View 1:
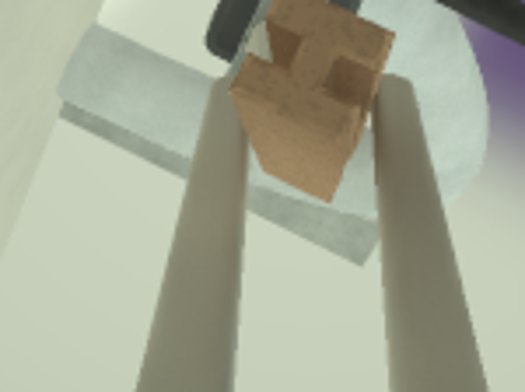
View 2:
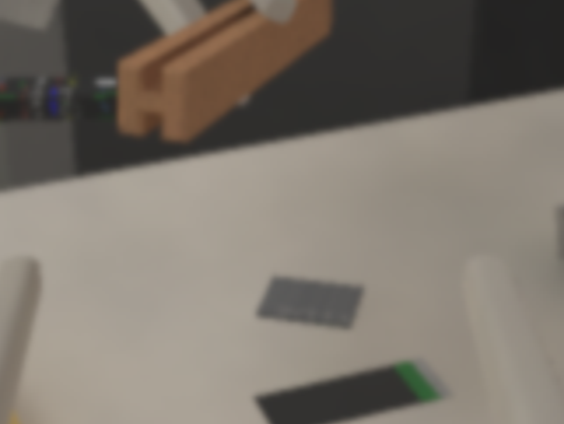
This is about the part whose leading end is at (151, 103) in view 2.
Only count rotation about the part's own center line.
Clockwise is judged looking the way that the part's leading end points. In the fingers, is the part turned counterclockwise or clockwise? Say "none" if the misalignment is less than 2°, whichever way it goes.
clockwise

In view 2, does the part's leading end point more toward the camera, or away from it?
toward

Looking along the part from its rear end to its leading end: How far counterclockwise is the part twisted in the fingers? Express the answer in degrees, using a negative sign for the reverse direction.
-26

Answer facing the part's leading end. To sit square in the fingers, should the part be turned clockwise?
yes

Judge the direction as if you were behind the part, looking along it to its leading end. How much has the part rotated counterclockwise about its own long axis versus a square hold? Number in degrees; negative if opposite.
-26
